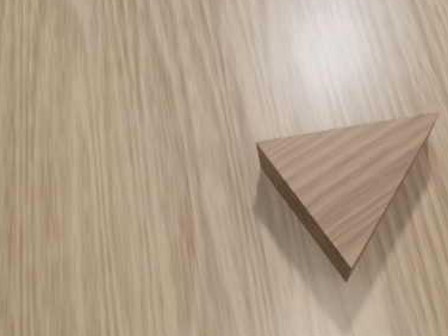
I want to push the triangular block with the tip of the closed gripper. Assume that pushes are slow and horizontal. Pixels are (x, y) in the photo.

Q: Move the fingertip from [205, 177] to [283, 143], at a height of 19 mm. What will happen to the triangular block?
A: It slides, and turns clockwise by about 20° (seen from above).
